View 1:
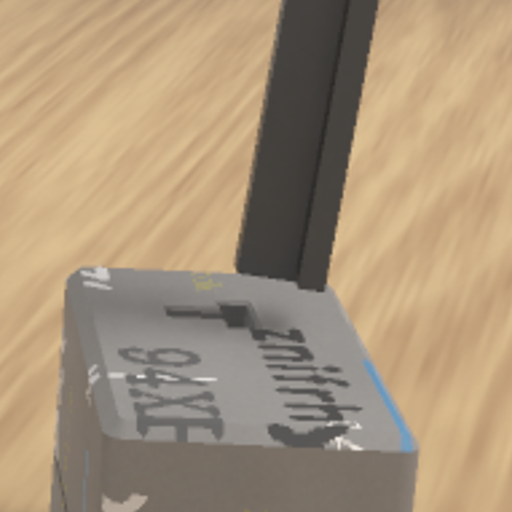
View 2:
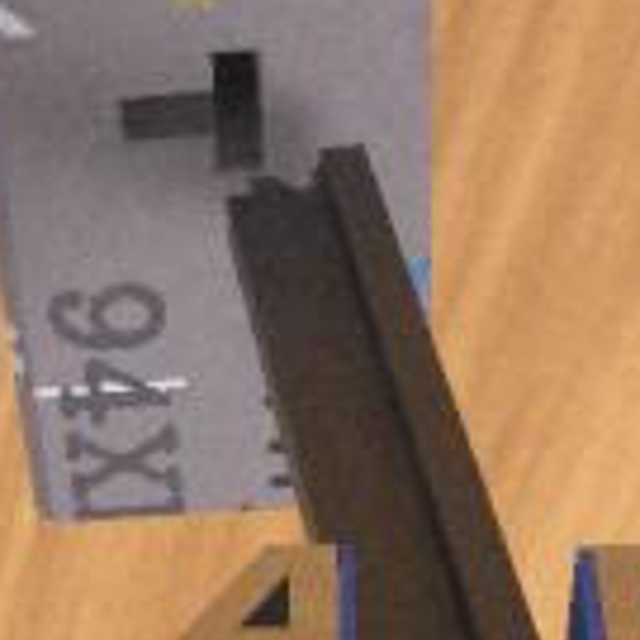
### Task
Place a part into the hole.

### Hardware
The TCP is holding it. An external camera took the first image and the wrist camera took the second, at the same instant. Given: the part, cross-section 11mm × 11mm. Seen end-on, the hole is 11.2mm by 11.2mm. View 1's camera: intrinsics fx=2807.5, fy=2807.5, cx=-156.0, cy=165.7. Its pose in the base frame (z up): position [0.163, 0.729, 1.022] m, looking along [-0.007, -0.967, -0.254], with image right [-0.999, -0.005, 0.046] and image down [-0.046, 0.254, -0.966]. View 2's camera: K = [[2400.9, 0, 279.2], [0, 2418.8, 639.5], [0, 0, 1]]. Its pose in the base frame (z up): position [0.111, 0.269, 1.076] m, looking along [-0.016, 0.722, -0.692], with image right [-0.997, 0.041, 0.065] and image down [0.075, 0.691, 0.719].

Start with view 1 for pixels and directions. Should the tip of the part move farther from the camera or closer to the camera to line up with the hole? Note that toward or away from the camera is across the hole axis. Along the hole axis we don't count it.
farther

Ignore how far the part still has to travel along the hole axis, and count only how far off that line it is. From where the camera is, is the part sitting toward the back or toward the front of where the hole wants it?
front

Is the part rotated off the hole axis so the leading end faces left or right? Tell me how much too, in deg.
left, 5°

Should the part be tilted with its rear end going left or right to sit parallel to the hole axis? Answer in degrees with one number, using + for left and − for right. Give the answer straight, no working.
5

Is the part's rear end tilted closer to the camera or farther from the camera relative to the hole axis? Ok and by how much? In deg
farther, 4°

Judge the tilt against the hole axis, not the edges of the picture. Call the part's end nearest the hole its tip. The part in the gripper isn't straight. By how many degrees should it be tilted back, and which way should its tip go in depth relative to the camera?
4°, tip away from the camera
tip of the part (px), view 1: [276, 276]
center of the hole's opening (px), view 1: [210, 312]
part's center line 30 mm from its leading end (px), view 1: [318, 48]
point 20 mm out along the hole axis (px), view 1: [222, 164]
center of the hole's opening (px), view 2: [192, 118]
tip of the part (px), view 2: [294, 208]
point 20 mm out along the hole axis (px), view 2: [203, 273]
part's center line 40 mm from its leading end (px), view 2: [392, 531]
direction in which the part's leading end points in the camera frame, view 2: [-0.16, -0.67, 0.73]
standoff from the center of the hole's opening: 7 mm
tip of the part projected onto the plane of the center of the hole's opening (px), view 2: [288, 159]
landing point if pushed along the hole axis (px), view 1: [272, 326]
